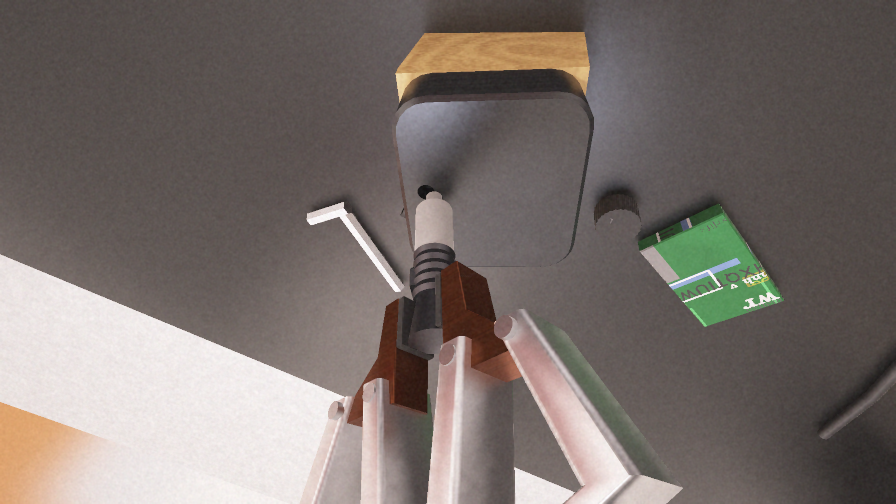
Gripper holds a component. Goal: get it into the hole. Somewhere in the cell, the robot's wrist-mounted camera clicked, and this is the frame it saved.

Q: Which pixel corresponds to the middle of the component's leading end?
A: [434, 197]
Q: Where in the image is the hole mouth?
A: [426, 192]
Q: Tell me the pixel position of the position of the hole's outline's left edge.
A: [417, 190]
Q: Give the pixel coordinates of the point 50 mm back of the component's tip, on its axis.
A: [434, 334]
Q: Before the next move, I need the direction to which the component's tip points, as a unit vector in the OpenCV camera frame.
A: [-0.03, -0.77, 0.64]
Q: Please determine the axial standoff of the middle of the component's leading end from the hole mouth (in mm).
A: 0.6 mm
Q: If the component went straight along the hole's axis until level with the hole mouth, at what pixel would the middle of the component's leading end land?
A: [434, 196]
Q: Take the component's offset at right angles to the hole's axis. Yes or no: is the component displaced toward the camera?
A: No
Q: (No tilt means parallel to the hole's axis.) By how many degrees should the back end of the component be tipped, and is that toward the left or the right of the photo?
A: 7°, toward the left.
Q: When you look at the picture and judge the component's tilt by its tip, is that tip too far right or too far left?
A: The tip is too far left.
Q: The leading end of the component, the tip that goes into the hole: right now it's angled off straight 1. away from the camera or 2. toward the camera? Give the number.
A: 2
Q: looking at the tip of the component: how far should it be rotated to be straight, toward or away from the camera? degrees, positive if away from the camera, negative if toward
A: +7°
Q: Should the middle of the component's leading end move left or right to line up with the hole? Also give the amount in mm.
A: left, 2.8 mm
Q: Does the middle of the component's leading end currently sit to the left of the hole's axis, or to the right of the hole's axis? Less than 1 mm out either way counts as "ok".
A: right
